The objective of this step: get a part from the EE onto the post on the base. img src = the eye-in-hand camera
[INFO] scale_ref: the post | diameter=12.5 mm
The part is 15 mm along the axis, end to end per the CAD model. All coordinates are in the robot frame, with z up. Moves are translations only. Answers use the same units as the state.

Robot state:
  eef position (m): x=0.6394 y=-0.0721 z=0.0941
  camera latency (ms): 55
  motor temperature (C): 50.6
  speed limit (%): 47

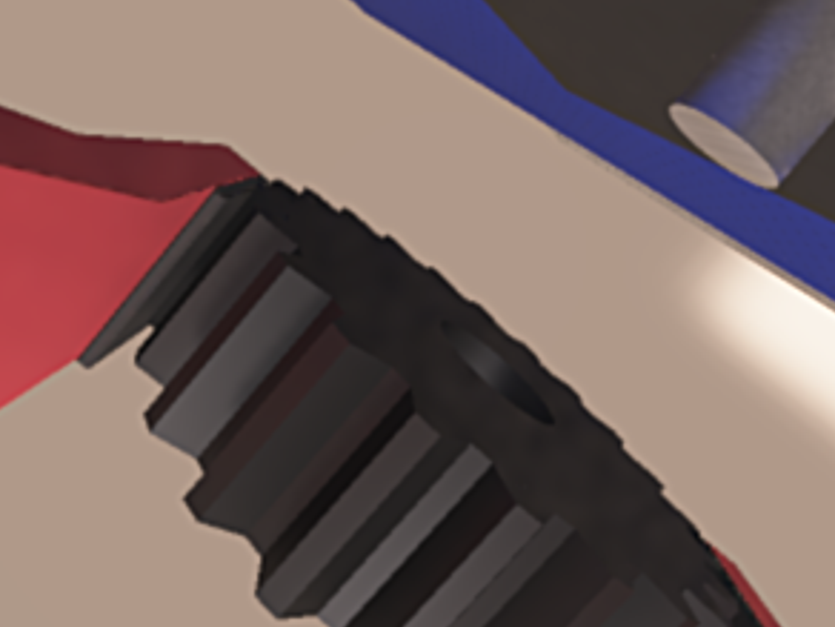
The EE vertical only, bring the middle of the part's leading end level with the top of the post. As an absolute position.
x=0.6394 y=-0.0721 z=0.0640
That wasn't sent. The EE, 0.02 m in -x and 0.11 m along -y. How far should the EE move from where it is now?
x=-0.0200 y=-0.1100 z=0.0000
